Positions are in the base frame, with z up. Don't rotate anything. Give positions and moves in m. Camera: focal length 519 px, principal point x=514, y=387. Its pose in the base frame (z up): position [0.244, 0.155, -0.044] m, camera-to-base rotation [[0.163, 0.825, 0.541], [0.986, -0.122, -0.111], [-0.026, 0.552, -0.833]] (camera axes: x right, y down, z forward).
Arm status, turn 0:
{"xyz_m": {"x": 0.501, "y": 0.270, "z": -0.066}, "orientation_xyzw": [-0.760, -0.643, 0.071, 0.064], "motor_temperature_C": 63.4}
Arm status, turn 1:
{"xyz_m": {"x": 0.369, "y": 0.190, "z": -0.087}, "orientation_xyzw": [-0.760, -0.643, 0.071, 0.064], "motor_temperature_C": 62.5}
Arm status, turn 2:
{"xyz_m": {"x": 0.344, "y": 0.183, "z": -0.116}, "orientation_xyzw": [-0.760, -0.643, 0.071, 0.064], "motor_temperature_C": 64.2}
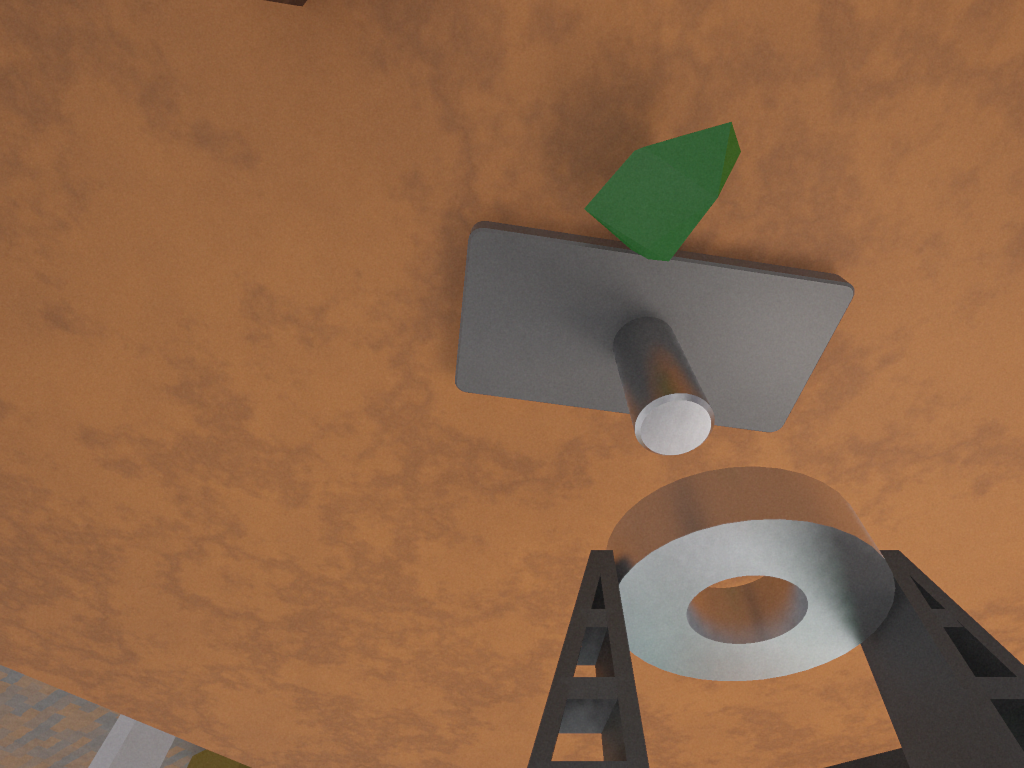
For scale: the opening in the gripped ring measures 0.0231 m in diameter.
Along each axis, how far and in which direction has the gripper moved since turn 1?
{"x": -0.025, "y": -0.007, "z": -0.029}

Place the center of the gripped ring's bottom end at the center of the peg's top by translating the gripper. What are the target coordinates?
{"x": 0.338, "y": 0.181, "z": -0.155}

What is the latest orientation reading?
[-0.760, -0.643, 0.071, 0.064]

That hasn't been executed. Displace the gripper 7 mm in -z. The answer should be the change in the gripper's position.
{"x": 0.000, "y": 0.000, "z": -0.007}
